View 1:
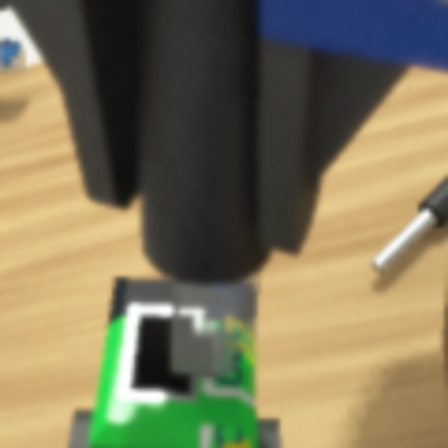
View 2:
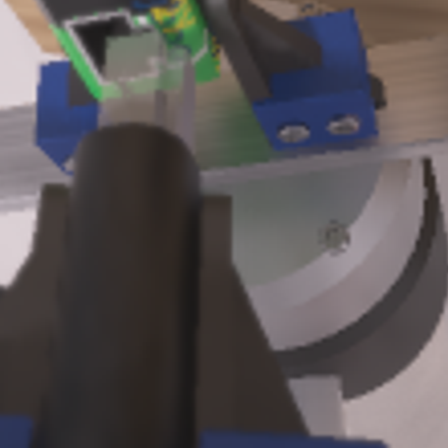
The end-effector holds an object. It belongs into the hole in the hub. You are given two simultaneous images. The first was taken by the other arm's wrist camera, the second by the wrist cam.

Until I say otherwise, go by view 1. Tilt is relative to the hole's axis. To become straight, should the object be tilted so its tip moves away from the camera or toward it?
It should be tilted so its tip moves away from the camera.
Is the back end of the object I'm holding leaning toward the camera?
No.
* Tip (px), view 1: [204, 336]
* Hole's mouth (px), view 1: [162, 352]
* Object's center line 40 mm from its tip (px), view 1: [215, 2]
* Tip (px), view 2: [148, 64]
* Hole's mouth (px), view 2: [113, 49]
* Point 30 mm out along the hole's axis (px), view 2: [95, 264]
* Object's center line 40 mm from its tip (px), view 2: [121, 375]
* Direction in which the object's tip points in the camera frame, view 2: [0.05, -0.74, 0.67]
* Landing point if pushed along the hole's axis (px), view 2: [149, 43]
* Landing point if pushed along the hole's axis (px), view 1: [204, 355]
